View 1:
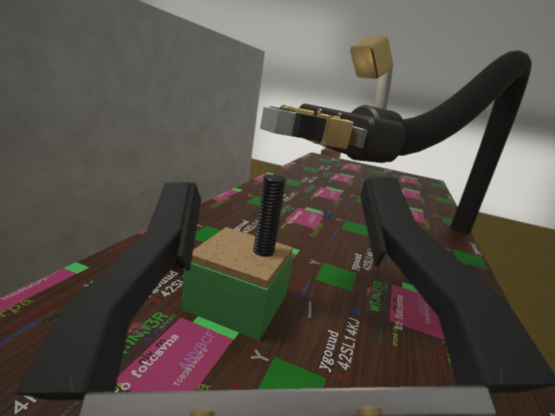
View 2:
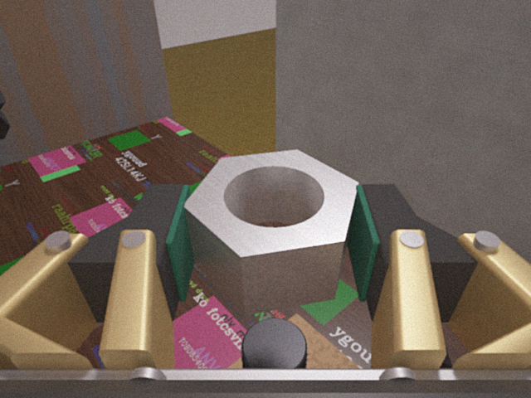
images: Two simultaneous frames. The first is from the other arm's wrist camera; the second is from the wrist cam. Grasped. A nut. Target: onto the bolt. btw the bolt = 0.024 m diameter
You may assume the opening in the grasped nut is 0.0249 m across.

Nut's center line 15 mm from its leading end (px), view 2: (274, 210)
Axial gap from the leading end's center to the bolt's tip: 44.9 mm
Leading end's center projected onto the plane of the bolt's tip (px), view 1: (275, 177)

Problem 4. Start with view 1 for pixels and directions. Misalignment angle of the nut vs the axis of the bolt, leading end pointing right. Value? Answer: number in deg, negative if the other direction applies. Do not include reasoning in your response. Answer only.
-2

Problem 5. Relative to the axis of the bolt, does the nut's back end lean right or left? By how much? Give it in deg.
2 degrees right
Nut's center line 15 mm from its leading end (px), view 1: (285, 116)
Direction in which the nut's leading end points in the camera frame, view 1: [-0.19, 0.93, 0.32]
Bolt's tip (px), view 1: (275, 177)
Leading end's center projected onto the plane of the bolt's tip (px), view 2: (274, 345)
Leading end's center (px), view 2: (273, 251)
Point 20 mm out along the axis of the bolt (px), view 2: (274, 307)

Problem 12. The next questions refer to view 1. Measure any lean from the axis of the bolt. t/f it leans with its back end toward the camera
false

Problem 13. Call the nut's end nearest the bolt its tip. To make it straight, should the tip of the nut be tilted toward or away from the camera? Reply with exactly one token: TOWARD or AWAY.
AWAY
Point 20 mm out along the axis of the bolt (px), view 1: (278, 158)
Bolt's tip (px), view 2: (274, 344)
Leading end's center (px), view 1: (282, 132)
